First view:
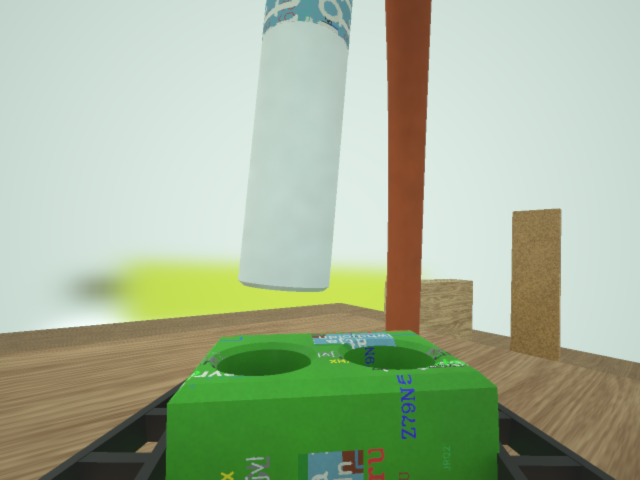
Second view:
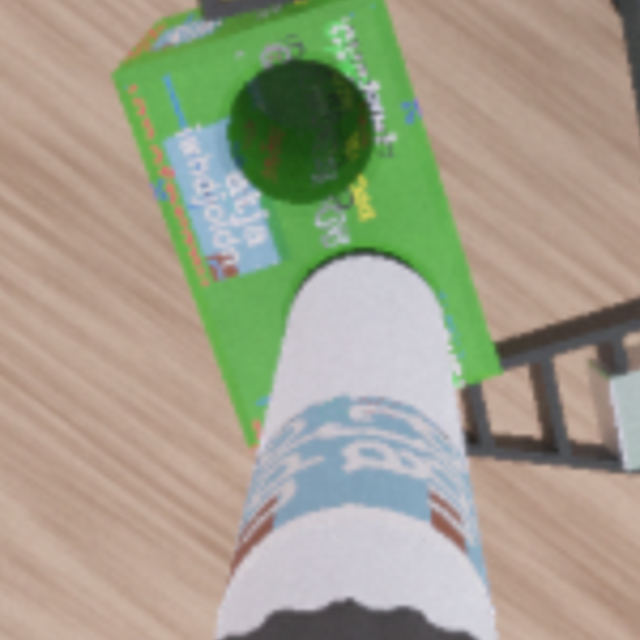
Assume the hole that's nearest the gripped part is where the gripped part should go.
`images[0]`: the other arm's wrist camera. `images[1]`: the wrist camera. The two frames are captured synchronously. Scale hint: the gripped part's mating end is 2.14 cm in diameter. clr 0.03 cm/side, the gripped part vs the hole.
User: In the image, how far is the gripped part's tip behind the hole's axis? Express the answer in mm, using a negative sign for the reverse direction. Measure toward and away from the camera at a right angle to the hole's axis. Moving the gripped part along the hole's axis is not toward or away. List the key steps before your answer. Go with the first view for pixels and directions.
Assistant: The first view: leading end at [283, 286], hole at [264, 356]
The second view: leading end at [365, 330], hole at [363, 319]
Let g be the gap along the axis, d the offset away from the first view's camera, and s the offset to the right in the first view
s ≈ 4.4 mm
In the first view it looks 15.3 mm out along the axis: 0.96 g + 0.29 d - 0.01 s = 15.3
In the second view it looks 0.2 mm across the axis (right is positive): -0.96 d - 0.27 s = 0.2
Solving: g = 16.4 mm, d = -1.4 mm
Final answer: -1.4
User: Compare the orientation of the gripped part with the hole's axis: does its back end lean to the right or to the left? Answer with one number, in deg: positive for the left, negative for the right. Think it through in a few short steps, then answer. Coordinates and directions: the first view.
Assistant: Leading end at [283, 286]
50 mm back along its center line: [302, 84]
If it were straight, that would be at [284, 81]
The difference has a component of 18.3 px to the right
At about 4.08 px/mm, that's 18.3 / 4.08 = 4.5 mm
Its back end leans asin(4.5 / 50) = 5° that way, so its leading end points to the left
Final answer: -5
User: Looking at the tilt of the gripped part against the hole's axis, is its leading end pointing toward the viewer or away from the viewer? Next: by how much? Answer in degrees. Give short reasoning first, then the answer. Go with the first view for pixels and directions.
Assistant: If it were straight, the gripped part would be seen about 84° from end-on
It's seen about 85° from end-on
Its back end leans 85 - 84 = 1° away from the viewer, so its leading end points toward the viewer
Final answer: 1° toward
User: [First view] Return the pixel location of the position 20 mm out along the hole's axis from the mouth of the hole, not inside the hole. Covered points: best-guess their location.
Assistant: [265, 271]
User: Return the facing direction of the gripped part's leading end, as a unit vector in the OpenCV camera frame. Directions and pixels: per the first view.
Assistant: [-0.08, 0.99, -0.07]
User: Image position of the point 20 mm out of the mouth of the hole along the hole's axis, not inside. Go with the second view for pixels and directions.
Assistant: [367, 371]
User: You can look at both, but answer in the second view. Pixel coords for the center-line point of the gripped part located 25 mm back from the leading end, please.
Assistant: [363, 389]
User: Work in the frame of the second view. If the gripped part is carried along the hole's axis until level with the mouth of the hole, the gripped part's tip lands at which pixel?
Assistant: [362, 290]
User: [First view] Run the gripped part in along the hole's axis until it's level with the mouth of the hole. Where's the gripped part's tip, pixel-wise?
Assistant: [283, 357]
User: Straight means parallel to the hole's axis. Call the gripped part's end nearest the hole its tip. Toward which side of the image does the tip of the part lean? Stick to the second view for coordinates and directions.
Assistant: Right
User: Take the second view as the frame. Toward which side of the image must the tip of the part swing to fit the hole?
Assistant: Left
